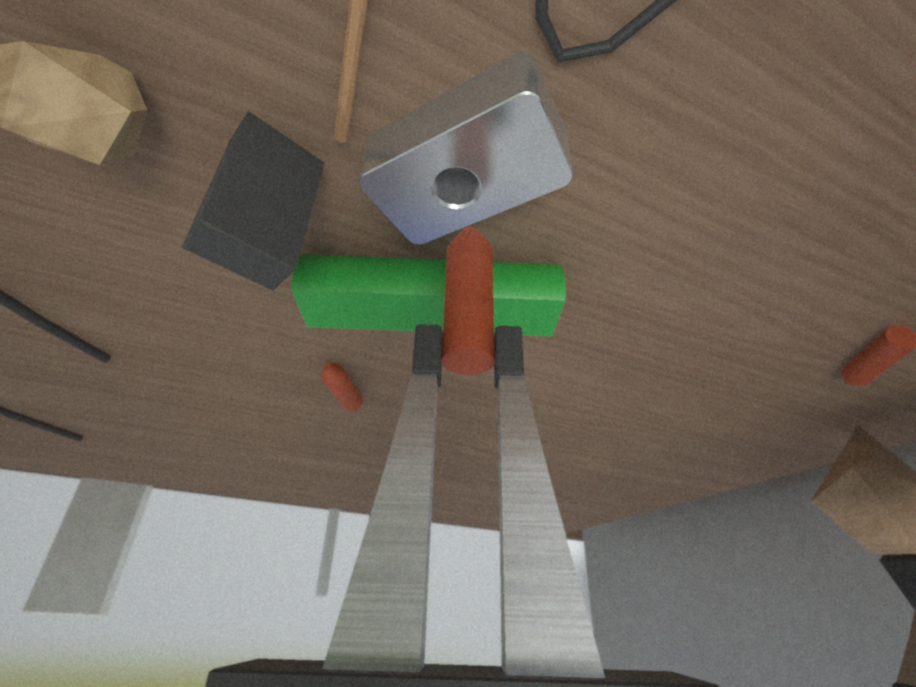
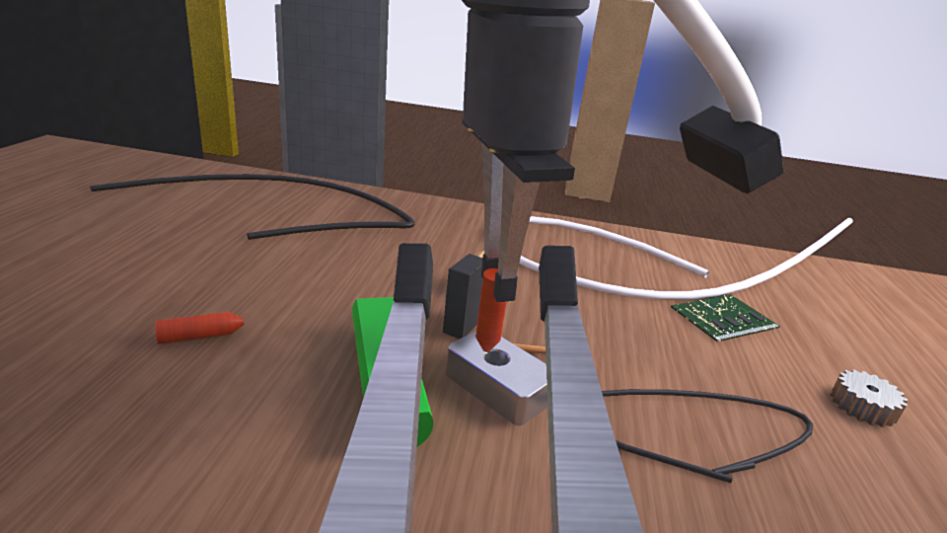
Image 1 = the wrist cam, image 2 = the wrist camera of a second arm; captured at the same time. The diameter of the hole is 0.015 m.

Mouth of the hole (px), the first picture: (456, 188)
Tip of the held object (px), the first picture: (470, 231)
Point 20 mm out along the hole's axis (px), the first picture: (454, 233)
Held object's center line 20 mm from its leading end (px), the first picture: (469, 278)
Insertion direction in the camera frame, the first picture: [0.03, -0.85, 0.53]
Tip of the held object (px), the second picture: (486, 349)
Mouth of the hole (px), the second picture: (496, 357)
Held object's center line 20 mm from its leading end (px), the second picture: (490, 321)
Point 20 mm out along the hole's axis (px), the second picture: (500, 329)
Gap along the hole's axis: 9.8 mm
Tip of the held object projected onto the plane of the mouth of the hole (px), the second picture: (484, 363)
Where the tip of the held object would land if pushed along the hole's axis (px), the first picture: (470, 210)

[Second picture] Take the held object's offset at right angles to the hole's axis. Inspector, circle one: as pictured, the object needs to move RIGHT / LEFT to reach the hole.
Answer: Right

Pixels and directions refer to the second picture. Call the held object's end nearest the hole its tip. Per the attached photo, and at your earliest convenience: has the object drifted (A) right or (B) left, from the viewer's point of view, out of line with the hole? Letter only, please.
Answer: B

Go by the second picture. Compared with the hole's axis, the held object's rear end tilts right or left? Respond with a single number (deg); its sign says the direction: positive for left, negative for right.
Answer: 0

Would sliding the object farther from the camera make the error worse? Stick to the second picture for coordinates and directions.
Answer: No

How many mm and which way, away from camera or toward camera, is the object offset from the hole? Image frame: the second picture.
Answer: 8.0 mm toward the camera.
